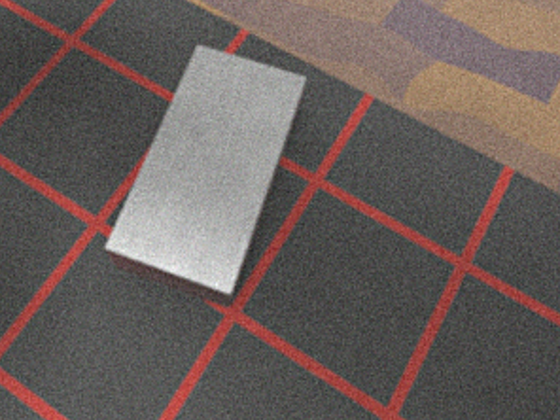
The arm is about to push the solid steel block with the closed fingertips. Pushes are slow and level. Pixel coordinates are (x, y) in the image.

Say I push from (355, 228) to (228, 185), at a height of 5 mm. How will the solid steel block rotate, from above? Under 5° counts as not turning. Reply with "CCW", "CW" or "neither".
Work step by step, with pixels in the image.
In the image, it goes mostly left.
The center of mass is at (212, 170). Projected to the push's height, it's at (212, 178).
The push's line passes through the center of mass.
Pushing left, through the center of mass, slides it with almost no turn.
Answer: neither
